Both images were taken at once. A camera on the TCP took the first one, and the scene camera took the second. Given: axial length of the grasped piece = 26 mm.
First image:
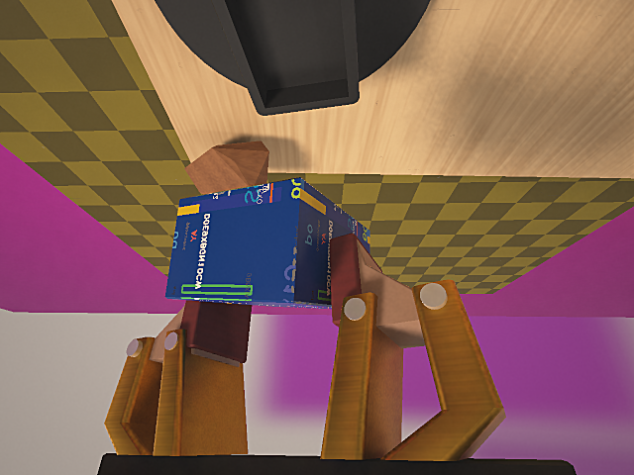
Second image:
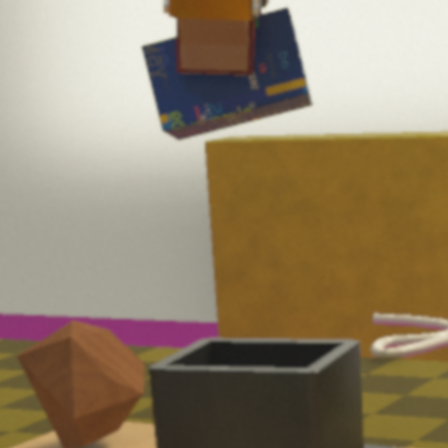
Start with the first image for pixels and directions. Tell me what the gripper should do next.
Tilt the grasped piece's rear end 13.5° toward the viewer, pivoting on its leading end. Roll it 17.6° clockwise, as seen from its rear end. Then guide it straight in.
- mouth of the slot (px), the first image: (294, 53)
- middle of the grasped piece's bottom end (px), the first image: (285, 215)
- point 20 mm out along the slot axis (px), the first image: (292, 87)
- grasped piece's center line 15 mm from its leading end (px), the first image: (282, 265)
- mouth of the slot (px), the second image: (256, 353)
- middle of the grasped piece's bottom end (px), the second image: (240, 118)
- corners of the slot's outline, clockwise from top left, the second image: (164, 365), (210, 340), (344, 342), (307, 368)
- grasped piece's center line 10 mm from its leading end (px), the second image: (232, 86)
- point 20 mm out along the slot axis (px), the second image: (252, 294)
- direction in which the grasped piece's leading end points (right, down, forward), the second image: [0.24, 0.95, 0.19]
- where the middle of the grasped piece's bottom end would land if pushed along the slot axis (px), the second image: (255, 353)
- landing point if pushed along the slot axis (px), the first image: (294, 53)
